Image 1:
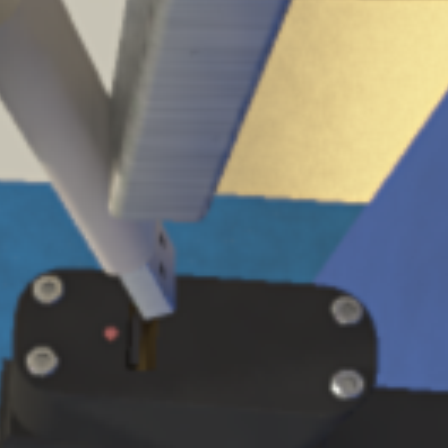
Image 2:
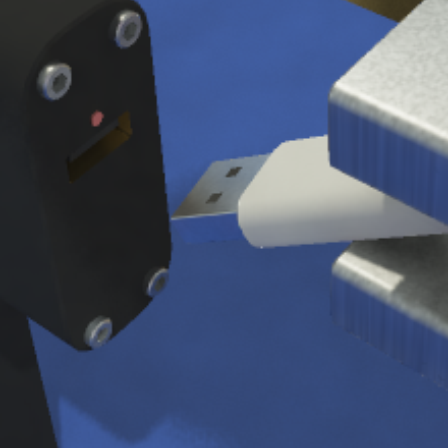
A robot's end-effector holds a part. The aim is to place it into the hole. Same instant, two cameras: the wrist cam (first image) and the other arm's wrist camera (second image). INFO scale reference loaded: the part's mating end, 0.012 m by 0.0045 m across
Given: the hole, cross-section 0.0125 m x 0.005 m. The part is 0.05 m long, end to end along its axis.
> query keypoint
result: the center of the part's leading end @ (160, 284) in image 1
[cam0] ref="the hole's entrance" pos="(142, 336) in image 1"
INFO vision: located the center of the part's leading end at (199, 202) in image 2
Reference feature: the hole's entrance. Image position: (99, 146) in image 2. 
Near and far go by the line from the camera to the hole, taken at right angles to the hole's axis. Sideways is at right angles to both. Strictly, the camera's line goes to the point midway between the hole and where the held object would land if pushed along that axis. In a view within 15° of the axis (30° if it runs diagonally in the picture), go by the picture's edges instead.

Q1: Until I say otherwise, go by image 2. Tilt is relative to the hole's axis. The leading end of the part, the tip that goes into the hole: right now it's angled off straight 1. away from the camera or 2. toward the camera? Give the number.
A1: 1

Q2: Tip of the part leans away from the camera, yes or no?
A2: Yes

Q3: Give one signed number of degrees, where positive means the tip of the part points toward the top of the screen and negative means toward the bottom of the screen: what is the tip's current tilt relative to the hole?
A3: -26

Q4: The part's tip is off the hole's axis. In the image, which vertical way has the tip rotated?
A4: Down

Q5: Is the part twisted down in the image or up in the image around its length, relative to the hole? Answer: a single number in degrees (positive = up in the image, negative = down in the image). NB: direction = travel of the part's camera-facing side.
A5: -3

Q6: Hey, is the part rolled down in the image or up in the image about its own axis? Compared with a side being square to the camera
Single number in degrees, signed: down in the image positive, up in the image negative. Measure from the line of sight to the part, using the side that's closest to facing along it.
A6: 35

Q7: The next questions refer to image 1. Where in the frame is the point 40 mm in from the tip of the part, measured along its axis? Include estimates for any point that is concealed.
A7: (41, 67)

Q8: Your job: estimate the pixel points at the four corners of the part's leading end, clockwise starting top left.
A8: (146, 257), (175, 249), (174, 312), (144, 320)

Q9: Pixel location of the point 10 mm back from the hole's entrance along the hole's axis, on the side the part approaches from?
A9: (151, 309)

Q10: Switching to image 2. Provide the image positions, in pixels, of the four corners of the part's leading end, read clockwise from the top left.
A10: (212, 160), (228, 187), (185, 245), (168, 218)

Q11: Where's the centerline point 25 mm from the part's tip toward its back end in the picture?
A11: (356, 184)

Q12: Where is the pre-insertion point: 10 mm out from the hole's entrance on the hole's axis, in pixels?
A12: (153, 177)

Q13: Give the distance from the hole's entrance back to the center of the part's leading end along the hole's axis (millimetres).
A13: 18.1 mm

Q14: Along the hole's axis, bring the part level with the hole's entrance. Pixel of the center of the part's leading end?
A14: (99, 146)

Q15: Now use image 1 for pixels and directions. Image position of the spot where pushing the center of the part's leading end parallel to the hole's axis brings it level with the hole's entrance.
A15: (141, 336)
